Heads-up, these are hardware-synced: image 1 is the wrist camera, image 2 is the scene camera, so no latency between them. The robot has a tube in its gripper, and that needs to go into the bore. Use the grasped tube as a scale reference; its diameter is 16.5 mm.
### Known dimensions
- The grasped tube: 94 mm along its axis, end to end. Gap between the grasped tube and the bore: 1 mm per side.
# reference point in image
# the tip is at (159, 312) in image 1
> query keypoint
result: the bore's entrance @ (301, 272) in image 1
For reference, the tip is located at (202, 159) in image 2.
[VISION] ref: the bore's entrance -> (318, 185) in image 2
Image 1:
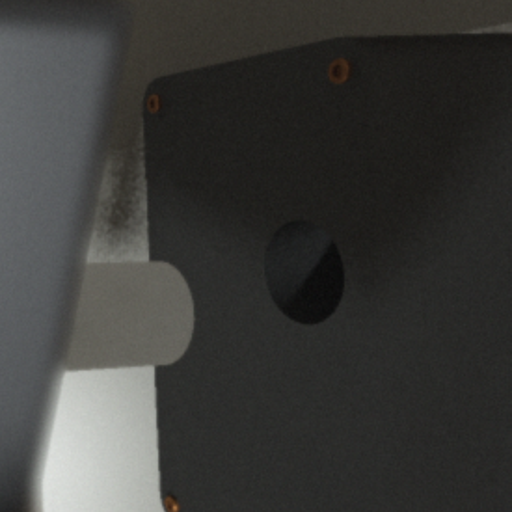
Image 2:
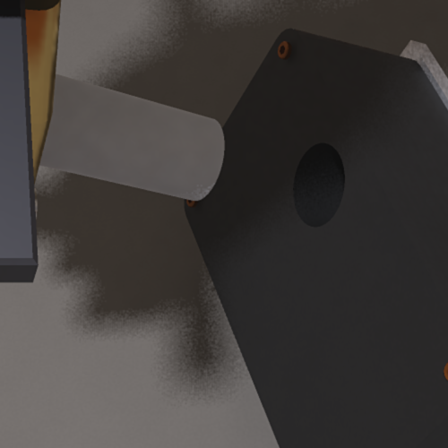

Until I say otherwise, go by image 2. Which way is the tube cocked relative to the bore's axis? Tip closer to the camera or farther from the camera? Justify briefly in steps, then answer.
Tip at (202, 159)
30 mm back along its center line: (57, 122)
If it were straight, that would be at (58, 138)
The difference has a component of 3.3 px farther from the camera
At about 2.27 px/mm, that's 3.3 / 2.27 = 1.5 mm
Its rear end leans asin(1.5 / 30) = 3° that way, so its tip points closer to the camera
=> closer

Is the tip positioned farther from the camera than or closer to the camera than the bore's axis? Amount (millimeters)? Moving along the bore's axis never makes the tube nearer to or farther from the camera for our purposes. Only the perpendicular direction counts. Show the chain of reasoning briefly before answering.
Image 2: tip at (202, 159), bore at (318, 185)
Image 1: tip at (159, 312), bore at (301, 272)
Let g be the gap along the axis, d the offset away from image 2's camera, and s the offset downward in image 2
s ≈ -1.8 mm
In image 2 it looks 23.3 mm out along the axis: 0.8 g + 0.61 d = 23.3
In image 1 it looks 3.2 mm across the axis (down is positive): -0.87 d + 0.49 s = 3.2
Solving: g = 32.7 mm, d = -4.7 mm
=> closer, 4.7 mm

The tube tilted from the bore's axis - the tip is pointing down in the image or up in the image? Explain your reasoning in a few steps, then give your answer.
Tip at (202, 159)
30 mm back along its center line: (57, 122)
If it were straight, that would be at (58, 138)
The difference has a component of 15.6 px up in the image
At about 5.63 px/mm, that's 15.6 / 5.63 = 2.8 mm
Its rear end leans asin(2.8 / 30) = 5° that way, so its tip points down in the image
=> down
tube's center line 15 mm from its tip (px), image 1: (78, 316)
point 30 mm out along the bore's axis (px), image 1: (157, 292)
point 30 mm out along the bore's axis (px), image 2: (201, 168)
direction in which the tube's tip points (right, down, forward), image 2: [0.79, 0.13, 0.59]
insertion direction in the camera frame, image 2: [0.78, 0.03, 0.62]
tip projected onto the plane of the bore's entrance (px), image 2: (332, 178)
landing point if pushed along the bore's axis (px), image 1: (321, 288)

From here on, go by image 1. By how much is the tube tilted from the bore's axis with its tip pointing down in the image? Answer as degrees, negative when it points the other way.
5

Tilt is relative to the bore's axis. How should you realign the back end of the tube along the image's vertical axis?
Tilt it down
